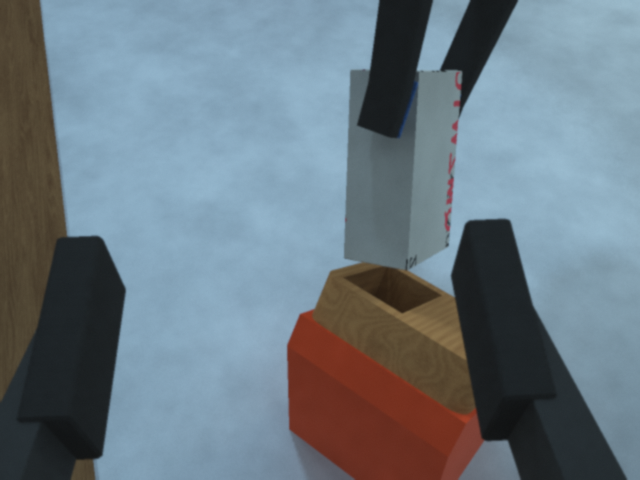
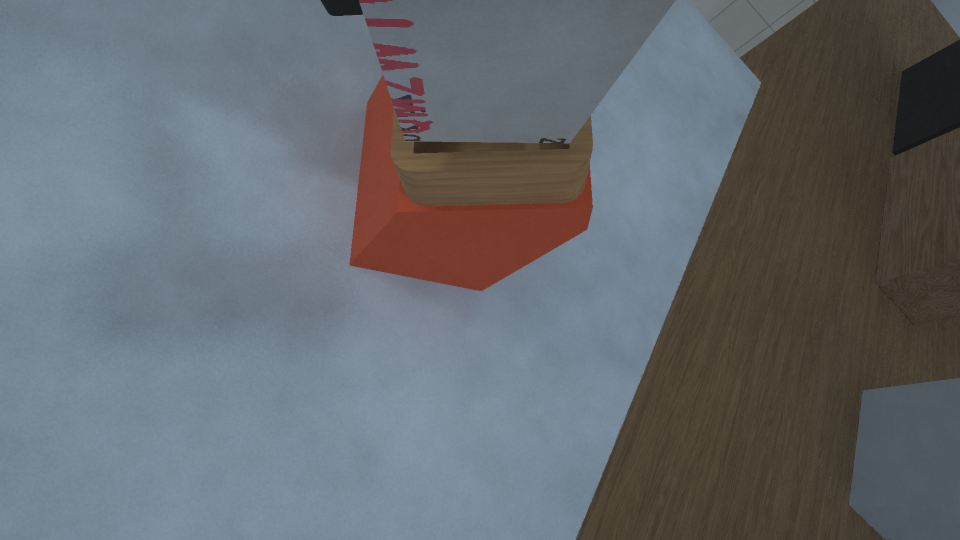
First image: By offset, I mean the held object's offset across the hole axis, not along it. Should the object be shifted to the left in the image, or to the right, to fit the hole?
It should be shifted to the right.
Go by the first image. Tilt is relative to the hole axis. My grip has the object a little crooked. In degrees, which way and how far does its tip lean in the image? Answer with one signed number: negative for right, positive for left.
-20°
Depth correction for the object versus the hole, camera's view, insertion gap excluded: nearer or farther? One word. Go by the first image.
nearer
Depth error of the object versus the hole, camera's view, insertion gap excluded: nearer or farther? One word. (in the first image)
farther
